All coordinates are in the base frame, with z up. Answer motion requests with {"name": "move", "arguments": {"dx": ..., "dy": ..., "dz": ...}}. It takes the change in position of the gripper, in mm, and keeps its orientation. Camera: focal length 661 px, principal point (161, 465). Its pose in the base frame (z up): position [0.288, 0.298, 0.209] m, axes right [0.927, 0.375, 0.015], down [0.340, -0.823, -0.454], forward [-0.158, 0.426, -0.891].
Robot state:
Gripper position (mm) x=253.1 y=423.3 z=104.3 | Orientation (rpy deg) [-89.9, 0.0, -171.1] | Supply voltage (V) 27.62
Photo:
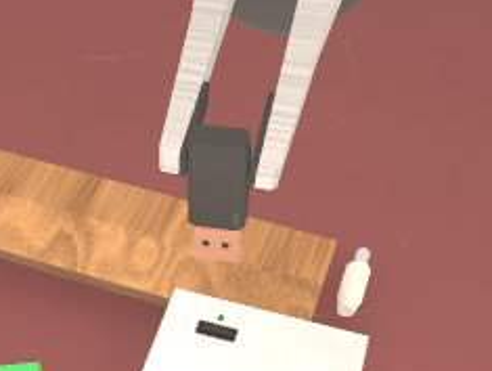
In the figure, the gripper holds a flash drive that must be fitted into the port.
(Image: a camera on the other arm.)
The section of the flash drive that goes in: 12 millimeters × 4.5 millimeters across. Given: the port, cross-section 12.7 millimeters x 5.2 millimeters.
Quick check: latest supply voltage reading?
27.62 V

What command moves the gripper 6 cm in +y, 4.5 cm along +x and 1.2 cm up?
{"name": "move", "arguments": {"dx": 45.0, "dy": 60.0, "dz": 12.0}}

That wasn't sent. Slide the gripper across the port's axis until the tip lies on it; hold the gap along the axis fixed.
{"name": "move", "arguments": {"dx": 2.5, "dy": 1.5, "dz": 0.0}}
